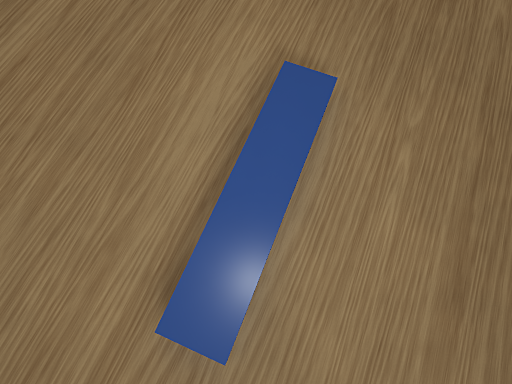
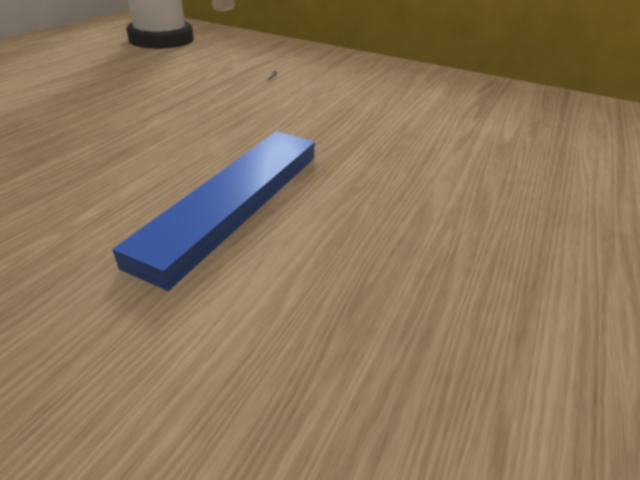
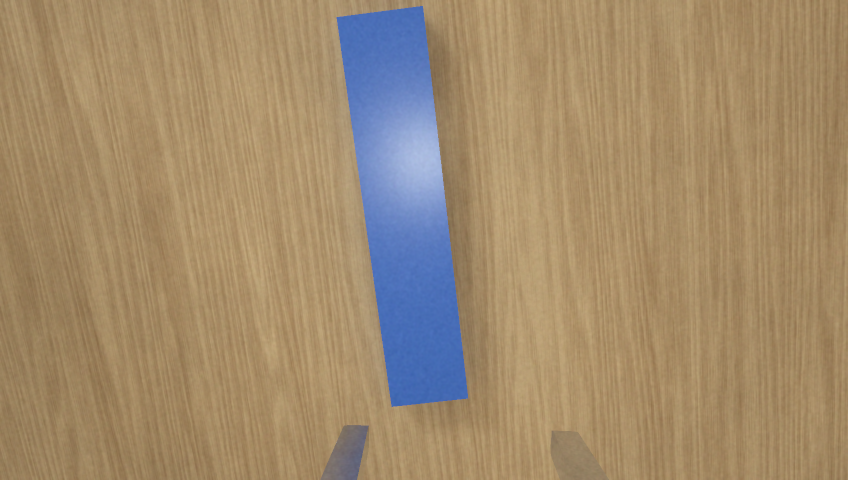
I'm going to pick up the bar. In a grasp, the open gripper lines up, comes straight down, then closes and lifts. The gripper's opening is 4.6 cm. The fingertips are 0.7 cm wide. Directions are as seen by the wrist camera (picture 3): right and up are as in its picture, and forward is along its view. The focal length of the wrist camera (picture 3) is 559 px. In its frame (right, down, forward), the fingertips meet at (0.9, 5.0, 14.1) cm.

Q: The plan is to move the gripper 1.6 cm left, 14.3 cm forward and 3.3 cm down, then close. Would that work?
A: No.

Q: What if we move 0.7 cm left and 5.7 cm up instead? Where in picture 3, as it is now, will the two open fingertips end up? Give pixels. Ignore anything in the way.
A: (339, 208) and (521, 213)

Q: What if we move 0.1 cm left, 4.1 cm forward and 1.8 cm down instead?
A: (378, 447) and (519, 451)
